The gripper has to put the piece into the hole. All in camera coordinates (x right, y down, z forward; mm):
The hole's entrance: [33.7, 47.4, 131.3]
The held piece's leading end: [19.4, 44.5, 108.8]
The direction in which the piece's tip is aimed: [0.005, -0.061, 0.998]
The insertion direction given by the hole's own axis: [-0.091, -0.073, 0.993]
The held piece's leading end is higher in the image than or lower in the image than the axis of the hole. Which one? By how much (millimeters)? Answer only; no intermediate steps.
5 mm higher

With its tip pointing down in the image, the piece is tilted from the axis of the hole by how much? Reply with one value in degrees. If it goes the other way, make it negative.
+1

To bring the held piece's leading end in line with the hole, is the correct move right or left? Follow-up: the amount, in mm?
16 mm right

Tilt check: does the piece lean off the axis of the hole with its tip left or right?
right
